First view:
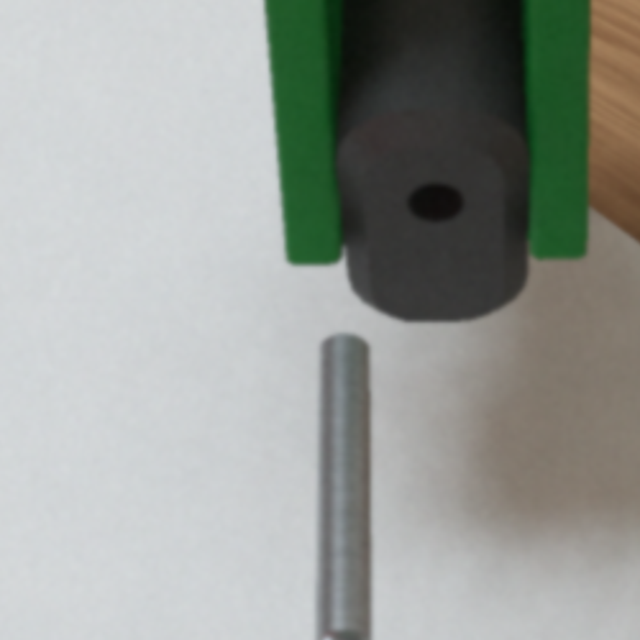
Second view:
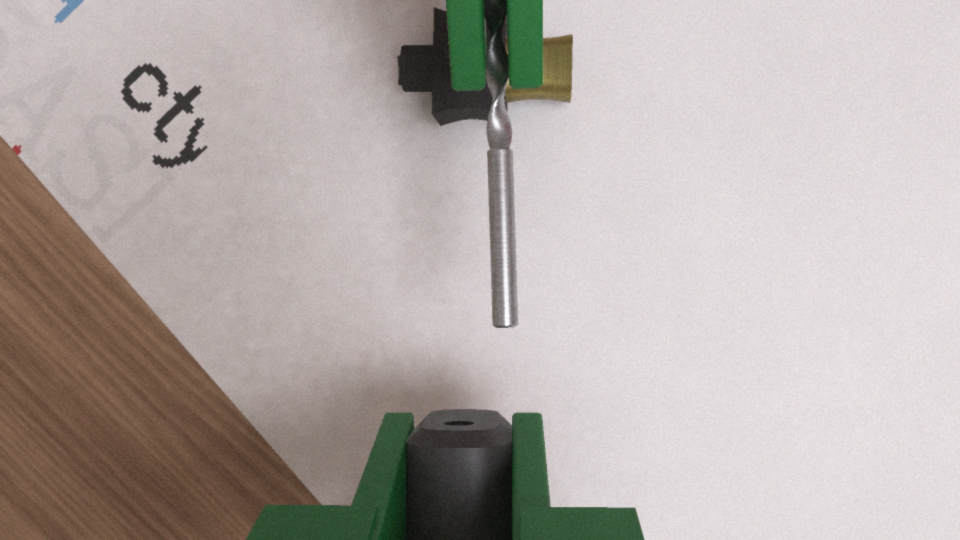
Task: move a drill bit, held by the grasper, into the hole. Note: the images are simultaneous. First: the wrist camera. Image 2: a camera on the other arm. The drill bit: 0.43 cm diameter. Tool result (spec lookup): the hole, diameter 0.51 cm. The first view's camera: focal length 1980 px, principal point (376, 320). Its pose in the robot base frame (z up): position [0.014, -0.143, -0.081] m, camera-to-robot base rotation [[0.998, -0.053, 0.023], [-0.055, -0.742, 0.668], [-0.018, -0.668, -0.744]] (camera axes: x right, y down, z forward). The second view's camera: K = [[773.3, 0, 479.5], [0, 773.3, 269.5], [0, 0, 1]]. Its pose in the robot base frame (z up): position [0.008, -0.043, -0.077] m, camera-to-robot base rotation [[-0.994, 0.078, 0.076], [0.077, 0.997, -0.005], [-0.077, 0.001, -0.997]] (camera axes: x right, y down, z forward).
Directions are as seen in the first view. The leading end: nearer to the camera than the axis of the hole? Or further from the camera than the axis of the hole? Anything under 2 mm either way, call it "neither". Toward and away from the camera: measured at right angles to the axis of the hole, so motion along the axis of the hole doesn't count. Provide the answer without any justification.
neither
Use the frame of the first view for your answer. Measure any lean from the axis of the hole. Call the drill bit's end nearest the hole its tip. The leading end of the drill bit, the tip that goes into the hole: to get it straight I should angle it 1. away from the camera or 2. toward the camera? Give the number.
2
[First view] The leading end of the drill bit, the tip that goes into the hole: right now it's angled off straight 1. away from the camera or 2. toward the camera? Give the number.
1
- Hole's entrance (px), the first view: (435, 202)
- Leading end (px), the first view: (344, 346)
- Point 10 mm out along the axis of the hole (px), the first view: (436, 289)
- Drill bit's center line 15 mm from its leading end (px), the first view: (344, 491)
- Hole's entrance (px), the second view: (458, 423)
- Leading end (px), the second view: (505, 327)
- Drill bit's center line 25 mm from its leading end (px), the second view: (500, 176)
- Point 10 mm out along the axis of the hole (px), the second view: (458, 362)
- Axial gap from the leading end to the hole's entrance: 16 mm
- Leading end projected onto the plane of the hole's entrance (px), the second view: (505, 423)
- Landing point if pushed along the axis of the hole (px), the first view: (349, 207)
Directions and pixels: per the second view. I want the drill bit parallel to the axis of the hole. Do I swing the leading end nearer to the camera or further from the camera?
Nearer
